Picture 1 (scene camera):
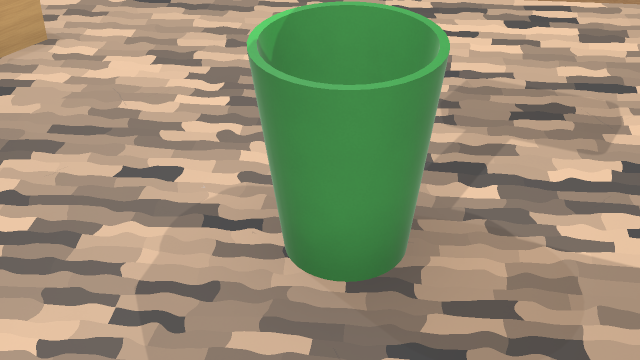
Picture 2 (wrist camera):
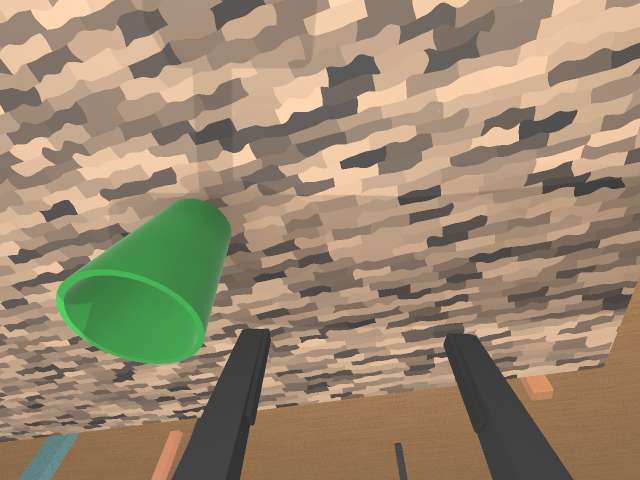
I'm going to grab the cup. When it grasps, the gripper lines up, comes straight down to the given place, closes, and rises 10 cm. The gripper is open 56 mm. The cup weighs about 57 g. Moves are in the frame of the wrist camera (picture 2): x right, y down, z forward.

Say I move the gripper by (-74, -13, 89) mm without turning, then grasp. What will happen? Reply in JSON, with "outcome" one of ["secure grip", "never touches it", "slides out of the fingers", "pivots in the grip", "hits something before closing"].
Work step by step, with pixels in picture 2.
Open fingertips: (175, 267) and (264, 269)
Their height above the table: 46 mm
Way in: clear.
The fingers overlap it by 43 mm from their tips.
Width at the pads: 6 mm
Once gripped, the pads press on it head-on.
Weight: about 57 g
Center of mass: (173, 264), 31 mm horizontally from the middle of where it's gripped
The pads can hold that.
Answer: {"outcome": "secure grip"}
